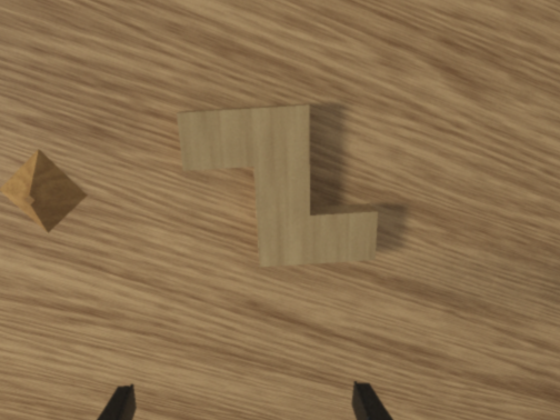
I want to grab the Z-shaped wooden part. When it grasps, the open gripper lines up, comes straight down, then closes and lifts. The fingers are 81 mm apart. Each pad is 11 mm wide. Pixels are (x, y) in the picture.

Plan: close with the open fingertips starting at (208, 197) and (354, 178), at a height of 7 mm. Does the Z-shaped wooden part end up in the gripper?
Yes
